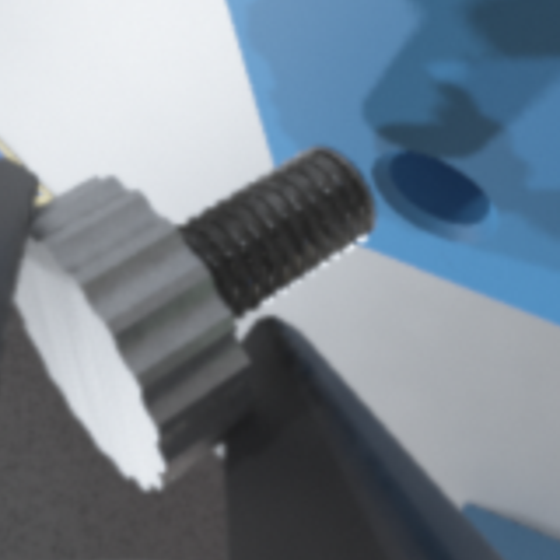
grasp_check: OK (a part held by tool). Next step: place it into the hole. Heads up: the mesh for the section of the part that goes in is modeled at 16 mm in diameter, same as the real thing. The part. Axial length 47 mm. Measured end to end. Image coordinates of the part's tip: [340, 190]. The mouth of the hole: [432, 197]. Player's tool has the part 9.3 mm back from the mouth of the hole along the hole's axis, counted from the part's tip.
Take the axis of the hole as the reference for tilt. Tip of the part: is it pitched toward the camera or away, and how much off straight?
Away, 6°
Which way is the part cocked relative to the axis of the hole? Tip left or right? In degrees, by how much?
19 deg right
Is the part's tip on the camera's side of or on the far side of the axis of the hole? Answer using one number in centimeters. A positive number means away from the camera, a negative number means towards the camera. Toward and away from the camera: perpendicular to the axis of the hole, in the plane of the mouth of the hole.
-0.33
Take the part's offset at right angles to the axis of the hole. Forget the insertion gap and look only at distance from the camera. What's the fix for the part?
Move it away from the camera.
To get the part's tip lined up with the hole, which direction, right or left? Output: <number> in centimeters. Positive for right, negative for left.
1.17
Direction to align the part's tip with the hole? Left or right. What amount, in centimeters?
1.17 cm right
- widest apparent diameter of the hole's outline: 112 px
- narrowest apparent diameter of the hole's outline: 57 px
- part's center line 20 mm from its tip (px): [236, 254]
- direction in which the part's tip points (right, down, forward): [0.82, -0.42, 0.39]
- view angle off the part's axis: 58 deg
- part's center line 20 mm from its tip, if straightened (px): [269, 292]
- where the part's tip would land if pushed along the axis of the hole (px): [370, 146]
